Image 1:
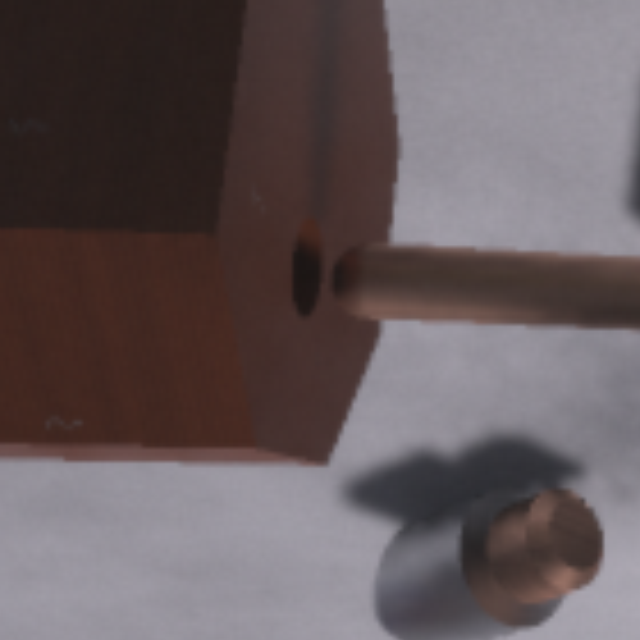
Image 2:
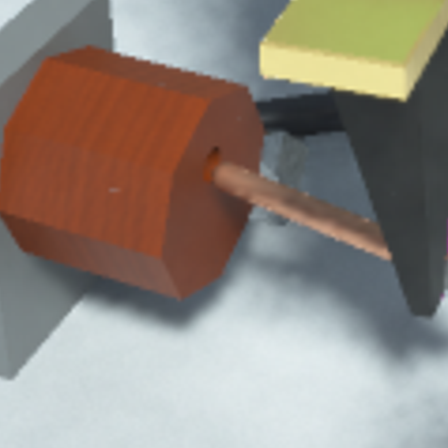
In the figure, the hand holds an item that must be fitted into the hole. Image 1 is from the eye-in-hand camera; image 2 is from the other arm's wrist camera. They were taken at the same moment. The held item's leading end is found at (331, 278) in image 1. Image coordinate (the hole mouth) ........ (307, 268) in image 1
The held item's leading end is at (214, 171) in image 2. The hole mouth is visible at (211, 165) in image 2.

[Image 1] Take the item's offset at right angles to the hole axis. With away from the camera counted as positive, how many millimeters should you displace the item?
-1 mm
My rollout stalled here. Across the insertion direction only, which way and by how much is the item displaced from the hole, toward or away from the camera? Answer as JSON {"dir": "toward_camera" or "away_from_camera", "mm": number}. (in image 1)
{"dir": "away_from_camera", "mm": 1}
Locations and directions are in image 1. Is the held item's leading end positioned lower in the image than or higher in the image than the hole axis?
Lower
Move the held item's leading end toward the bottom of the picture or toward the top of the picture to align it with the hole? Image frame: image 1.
Up
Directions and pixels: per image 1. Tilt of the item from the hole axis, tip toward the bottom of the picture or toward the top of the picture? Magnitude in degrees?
Up, 1°
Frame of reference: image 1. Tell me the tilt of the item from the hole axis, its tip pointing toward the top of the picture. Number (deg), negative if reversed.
+1
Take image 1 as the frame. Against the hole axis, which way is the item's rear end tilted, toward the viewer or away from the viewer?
Away
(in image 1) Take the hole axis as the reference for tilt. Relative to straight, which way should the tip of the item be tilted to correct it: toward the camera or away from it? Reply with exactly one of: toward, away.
away
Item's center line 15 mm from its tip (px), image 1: (542, 288)
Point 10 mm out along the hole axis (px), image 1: (449, 272)
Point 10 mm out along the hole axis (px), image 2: (257, 177)
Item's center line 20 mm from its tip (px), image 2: (302, 208)
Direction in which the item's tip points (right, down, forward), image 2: [-0.87, -0.32, 0.38]
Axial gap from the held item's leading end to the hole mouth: 0.1 cm
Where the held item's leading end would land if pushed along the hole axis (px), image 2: (208, 170)
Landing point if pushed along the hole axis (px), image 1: (312, 278)
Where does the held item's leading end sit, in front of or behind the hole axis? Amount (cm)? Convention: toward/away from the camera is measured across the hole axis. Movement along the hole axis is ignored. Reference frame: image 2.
In front, 0.1 cm
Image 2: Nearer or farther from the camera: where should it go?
farther
